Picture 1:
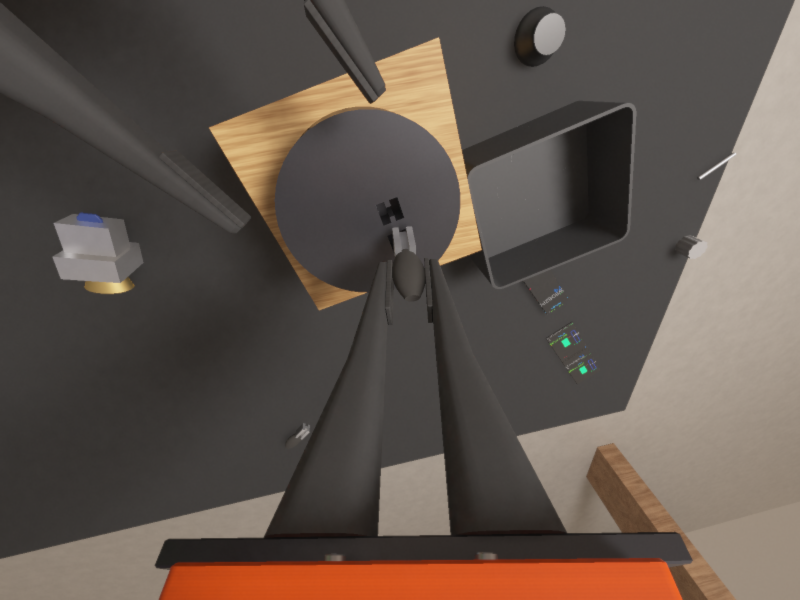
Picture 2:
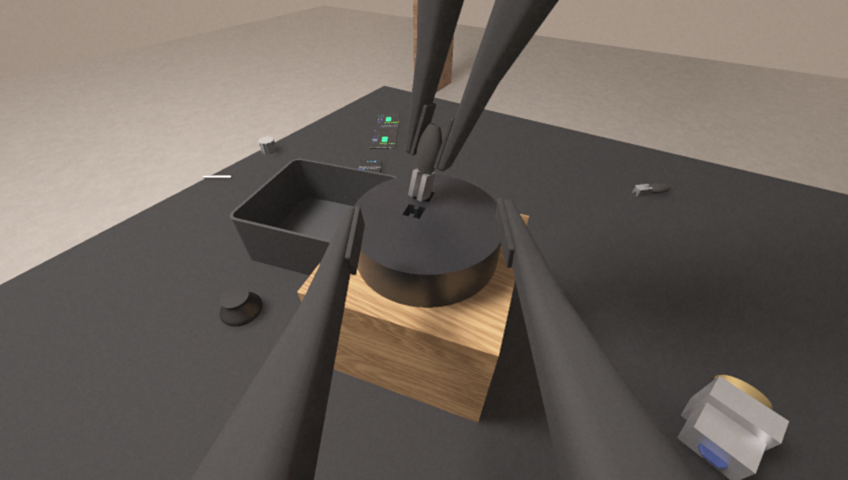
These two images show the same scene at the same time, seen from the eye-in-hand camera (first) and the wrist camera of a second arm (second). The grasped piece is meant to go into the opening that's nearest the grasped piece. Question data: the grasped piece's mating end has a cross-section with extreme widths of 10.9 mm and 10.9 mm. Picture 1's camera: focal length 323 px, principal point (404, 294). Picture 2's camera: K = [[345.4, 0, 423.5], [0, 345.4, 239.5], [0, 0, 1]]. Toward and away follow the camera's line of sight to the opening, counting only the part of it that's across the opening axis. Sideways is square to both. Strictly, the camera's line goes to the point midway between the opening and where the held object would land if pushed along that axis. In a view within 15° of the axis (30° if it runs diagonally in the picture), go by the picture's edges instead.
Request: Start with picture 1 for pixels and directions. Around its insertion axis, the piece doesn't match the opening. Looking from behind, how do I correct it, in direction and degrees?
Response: Counter-clockwise by 15°

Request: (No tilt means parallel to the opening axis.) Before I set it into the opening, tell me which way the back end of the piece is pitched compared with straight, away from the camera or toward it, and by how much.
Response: Away from the camera by 12°

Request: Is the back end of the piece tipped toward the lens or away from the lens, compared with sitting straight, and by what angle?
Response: Away from the lens, 12°

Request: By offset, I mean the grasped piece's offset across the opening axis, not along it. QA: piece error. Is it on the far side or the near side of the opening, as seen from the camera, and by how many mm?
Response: Near side, 4.1 mm

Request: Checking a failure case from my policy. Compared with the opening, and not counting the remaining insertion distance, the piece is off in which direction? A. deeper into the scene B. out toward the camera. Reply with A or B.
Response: B

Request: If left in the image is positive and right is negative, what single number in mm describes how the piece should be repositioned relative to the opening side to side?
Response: +2.3 mm

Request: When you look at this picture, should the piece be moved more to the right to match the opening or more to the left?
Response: left

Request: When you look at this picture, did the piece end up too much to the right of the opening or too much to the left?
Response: right

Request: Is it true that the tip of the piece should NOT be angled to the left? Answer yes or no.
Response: no
